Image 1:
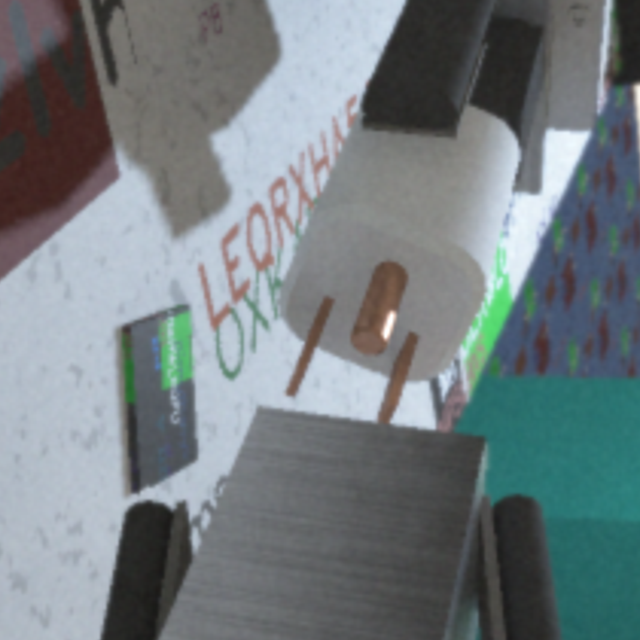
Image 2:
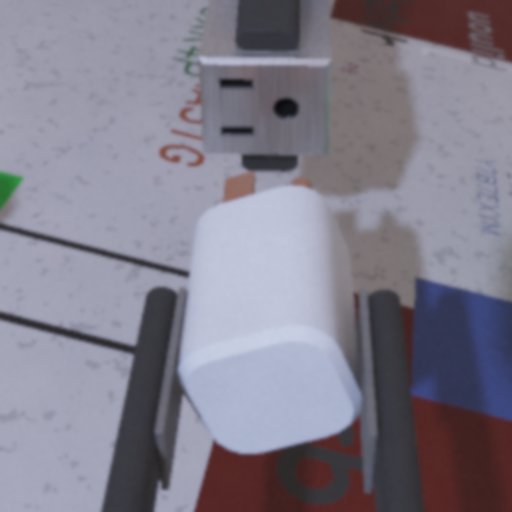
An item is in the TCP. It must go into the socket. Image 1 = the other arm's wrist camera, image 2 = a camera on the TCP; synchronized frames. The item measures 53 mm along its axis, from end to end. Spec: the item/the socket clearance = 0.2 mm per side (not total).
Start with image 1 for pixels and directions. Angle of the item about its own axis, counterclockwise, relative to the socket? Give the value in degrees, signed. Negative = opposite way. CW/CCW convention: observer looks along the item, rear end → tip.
20
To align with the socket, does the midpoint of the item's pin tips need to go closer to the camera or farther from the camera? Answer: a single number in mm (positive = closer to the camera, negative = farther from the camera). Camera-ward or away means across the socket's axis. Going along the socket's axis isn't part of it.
-1.8
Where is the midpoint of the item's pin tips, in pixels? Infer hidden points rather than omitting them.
(352, 374)
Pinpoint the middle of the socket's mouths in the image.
(378, 517)
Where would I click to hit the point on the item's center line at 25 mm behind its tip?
(392, 261)
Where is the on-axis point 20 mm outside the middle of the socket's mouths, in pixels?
(410, 405)
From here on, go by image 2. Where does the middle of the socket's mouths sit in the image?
(259, 108)
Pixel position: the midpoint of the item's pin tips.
(274, 192)
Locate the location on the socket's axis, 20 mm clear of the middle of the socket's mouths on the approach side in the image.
(255, 162)
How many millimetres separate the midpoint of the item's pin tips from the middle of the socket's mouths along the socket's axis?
20.2 mm
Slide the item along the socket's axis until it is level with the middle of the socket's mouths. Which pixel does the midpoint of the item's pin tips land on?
(276, 136)
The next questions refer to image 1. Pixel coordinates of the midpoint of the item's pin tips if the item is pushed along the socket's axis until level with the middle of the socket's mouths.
(314, 484)
